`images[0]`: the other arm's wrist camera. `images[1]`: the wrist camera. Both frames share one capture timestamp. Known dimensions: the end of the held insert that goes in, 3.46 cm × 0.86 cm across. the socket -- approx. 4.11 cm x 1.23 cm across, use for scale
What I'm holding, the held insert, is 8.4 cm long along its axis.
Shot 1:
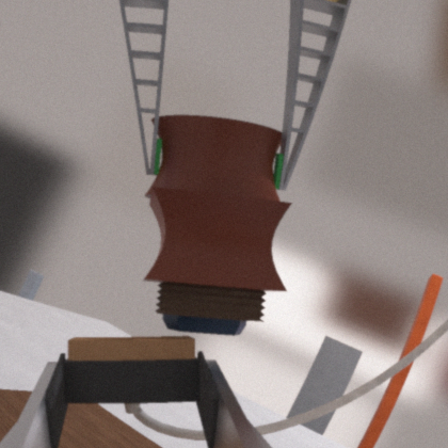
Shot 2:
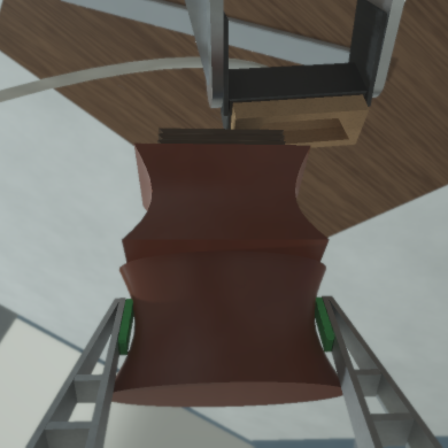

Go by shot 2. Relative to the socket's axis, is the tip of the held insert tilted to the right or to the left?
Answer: right
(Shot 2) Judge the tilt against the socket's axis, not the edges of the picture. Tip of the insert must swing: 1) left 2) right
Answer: 1
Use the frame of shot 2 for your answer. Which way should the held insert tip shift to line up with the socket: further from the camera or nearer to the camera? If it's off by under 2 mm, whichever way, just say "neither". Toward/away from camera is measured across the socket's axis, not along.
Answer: further
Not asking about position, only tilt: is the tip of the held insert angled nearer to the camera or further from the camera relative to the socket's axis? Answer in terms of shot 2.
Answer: further
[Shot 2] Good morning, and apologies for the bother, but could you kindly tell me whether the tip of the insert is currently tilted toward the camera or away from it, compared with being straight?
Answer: Away
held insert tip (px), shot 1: x=205, y=332
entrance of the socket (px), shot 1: x=131, y=338
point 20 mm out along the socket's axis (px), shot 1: x=130, y=287
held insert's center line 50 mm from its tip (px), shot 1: x=216, y=206
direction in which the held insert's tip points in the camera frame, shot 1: [-0.09, 0.99, -0.07]
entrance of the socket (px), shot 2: x=299, y=132
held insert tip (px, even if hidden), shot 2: x=220, y=136
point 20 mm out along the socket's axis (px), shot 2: x=312, y=176
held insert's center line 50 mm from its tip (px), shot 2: x=223, y=265
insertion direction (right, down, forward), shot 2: [-0.14, -0.79, 0.59]
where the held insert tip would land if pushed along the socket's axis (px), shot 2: x=219, y=133
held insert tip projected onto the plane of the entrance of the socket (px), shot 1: x=205, y=337
